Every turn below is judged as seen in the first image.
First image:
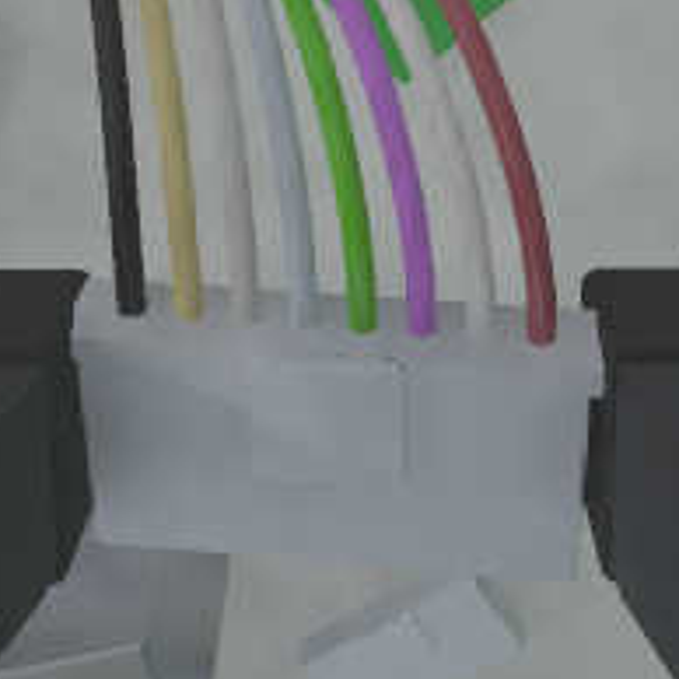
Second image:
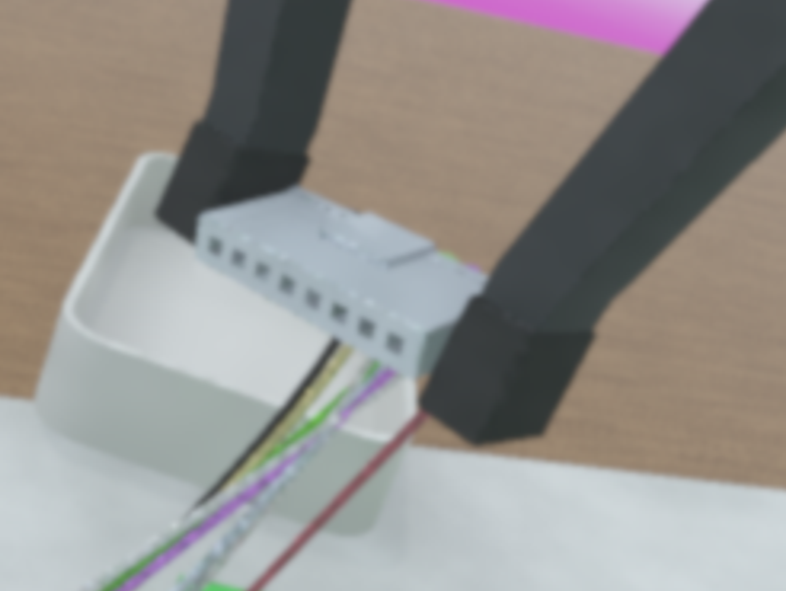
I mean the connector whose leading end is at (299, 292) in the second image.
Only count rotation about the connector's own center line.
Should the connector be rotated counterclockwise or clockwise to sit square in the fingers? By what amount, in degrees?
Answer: counterclockwise, 7°
